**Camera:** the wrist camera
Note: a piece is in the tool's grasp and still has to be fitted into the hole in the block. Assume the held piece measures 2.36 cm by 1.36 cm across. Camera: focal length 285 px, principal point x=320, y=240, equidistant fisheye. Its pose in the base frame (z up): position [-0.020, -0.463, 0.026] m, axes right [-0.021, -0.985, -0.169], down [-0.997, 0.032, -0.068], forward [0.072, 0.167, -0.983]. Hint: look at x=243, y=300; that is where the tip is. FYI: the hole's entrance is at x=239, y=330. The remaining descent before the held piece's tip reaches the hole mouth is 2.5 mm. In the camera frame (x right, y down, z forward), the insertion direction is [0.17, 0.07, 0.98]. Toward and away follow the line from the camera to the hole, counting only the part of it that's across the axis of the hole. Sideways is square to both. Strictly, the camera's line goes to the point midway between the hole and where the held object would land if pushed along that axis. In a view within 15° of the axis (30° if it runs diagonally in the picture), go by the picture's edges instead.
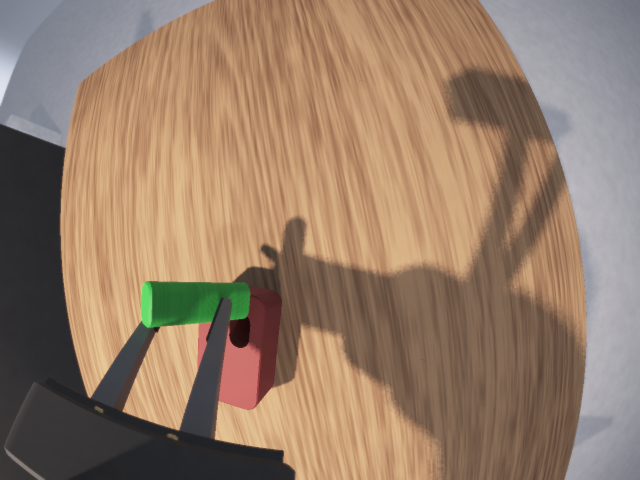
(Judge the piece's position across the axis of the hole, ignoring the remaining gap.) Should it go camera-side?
No.
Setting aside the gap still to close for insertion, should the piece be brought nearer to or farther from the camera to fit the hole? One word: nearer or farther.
farther
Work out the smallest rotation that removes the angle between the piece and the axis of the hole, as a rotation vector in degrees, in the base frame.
[24, -3, 0]
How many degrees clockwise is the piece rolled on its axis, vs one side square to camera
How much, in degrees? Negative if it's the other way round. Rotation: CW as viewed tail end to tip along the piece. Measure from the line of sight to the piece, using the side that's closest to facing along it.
15.0
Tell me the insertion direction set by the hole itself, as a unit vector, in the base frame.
[0.00, 0.00, -1.00]
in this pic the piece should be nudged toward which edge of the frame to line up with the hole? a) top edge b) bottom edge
b
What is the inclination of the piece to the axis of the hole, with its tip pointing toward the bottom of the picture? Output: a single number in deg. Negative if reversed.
12.3
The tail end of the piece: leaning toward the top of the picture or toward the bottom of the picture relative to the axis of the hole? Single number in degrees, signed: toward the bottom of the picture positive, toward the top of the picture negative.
-12.3
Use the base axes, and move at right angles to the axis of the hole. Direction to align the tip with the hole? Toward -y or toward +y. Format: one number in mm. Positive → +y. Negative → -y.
5.4
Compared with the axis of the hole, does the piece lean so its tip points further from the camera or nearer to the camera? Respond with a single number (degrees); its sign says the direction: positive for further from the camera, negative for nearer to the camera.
-21.0
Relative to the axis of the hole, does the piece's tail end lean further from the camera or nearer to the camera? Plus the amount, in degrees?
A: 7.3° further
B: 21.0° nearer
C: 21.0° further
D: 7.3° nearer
C
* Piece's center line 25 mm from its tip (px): x=211, y=302
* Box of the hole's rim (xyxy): [229, 312, 250, 348]
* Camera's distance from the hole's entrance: 19.4 cm
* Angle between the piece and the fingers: 50.4°
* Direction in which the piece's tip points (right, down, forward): [0.56, 0.10, 0.82]
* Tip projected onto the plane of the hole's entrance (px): x=245, y=300
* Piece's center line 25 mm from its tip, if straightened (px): x=225, y=306
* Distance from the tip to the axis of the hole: 21.5 mm
